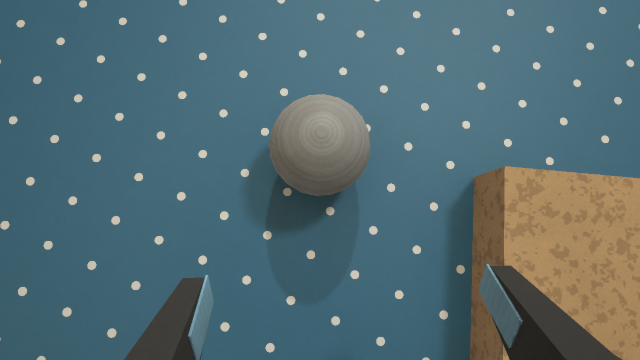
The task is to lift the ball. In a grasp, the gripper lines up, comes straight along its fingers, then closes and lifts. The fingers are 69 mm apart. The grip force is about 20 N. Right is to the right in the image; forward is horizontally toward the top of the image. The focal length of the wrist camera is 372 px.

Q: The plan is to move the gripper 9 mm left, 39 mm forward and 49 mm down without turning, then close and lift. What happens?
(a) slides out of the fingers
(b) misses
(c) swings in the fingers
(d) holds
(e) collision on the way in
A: d

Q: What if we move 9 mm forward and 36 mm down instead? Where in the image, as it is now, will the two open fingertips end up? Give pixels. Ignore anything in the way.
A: [238, 248] and [433, 241]

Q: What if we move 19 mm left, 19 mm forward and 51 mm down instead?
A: [198, 220] and [373, 214]

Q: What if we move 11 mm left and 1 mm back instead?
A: [165, 292] and [439, 281]

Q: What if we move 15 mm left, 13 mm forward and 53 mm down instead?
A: [209, 235] and [382, 229]

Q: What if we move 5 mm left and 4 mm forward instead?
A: [190, 270] and [460, 260]

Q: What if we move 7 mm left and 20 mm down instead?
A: [205, 279] and [431, 270]
